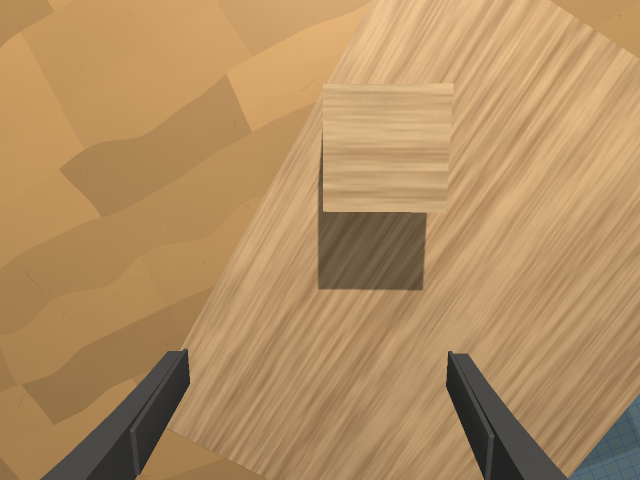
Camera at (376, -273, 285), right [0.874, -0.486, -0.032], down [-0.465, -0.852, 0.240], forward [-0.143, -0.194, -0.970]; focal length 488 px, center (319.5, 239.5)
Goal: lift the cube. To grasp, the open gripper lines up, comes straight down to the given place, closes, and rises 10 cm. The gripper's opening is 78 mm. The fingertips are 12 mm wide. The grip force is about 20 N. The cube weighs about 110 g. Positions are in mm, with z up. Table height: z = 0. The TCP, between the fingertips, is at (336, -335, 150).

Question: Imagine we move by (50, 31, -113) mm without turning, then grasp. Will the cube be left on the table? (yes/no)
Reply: no
